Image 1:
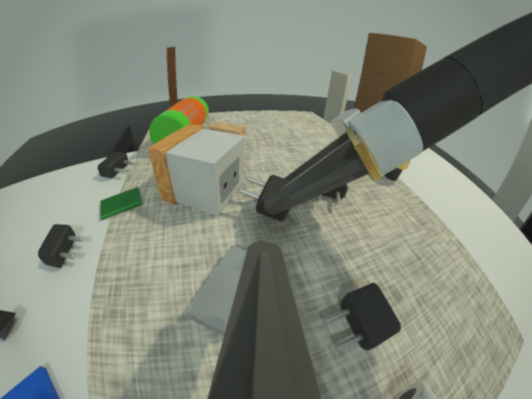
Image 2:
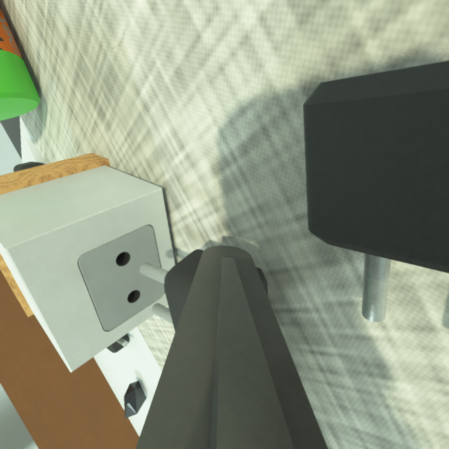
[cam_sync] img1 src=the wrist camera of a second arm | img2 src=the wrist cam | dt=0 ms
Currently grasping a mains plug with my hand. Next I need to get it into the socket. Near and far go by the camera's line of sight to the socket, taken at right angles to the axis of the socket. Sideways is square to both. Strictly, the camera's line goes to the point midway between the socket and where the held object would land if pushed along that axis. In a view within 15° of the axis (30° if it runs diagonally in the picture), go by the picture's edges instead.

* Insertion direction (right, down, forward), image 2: [-0.72, -0.32, 0.61]
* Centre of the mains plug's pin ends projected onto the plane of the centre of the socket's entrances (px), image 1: (230, 180)

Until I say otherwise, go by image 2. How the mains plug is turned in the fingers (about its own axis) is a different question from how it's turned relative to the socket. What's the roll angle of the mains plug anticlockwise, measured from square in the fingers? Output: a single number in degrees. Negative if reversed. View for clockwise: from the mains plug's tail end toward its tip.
12
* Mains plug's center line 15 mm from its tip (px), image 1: (258, 190)

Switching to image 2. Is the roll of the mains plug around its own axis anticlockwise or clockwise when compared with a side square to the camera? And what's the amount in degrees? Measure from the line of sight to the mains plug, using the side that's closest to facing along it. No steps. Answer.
Clockwise, 35°
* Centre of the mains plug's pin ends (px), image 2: (149, 288)
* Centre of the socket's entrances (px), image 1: (230, 179)
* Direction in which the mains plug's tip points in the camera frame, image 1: [-0.93, -0.35, 0.06]
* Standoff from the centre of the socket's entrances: 12.3 mm
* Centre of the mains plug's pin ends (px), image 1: (243, 184)
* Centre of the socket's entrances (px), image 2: (128, 278)
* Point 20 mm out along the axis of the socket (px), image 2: (158, 303)
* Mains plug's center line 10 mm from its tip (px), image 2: (169, 297)

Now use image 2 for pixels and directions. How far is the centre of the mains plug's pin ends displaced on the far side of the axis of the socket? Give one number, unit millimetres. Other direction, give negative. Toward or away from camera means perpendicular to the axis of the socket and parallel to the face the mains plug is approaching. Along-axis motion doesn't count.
0.0

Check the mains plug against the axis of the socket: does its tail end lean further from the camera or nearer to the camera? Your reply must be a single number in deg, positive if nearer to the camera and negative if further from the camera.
-1
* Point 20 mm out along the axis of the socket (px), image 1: (250, 185)
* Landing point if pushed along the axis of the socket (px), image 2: (132, 274)

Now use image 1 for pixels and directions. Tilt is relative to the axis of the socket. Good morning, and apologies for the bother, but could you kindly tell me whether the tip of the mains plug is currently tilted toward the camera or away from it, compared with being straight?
Toward

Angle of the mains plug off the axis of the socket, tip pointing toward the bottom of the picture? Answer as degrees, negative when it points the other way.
-5

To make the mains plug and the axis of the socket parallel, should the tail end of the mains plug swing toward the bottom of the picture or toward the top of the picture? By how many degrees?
Up, 5°
